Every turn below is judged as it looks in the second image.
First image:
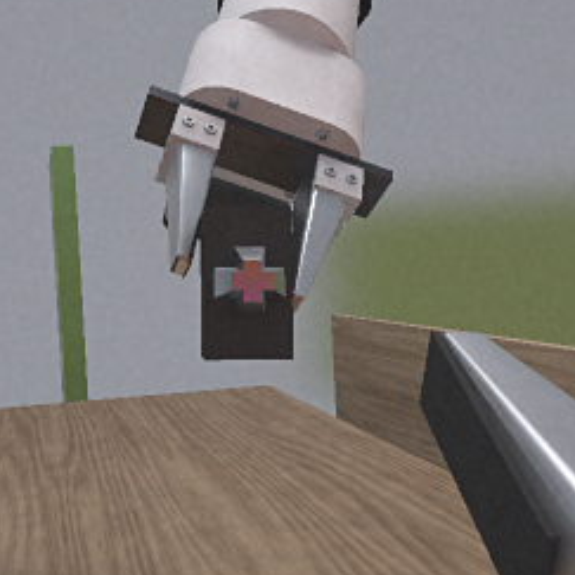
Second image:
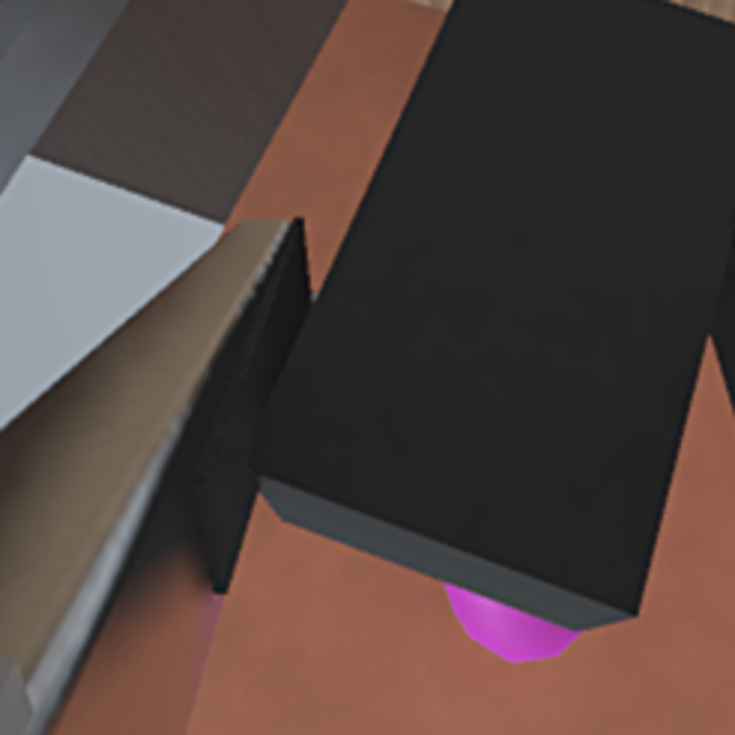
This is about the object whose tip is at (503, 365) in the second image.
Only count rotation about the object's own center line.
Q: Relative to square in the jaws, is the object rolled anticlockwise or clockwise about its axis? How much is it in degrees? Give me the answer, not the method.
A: 19° clockwise
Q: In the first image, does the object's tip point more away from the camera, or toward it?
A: Toward
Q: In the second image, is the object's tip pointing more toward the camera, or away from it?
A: Away
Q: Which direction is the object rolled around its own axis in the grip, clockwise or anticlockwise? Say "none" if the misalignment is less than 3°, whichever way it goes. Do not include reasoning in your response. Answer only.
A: Clockwise
